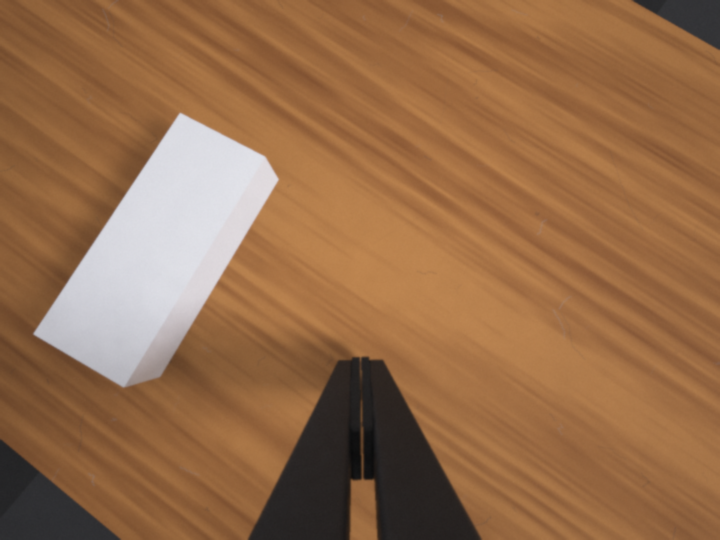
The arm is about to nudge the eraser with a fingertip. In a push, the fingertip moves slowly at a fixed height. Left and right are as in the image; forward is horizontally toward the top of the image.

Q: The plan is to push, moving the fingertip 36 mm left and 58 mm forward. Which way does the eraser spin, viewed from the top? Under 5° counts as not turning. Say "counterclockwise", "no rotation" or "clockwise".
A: counterclockwise

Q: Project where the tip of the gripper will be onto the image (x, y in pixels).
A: (224, 150)

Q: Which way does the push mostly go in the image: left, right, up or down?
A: up

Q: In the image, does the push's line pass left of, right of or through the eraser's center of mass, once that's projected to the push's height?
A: Right of it
